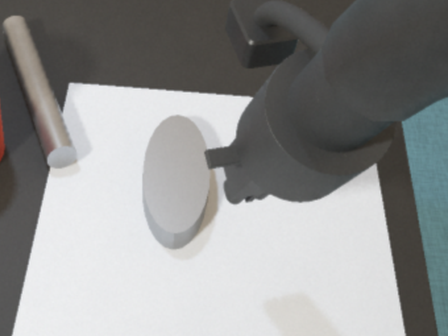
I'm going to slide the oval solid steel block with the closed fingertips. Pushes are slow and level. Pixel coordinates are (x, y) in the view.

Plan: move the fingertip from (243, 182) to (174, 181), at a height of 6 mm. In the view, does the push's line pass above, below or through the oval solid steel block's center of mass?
Through it

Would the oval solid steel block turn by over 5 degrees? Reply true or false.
false
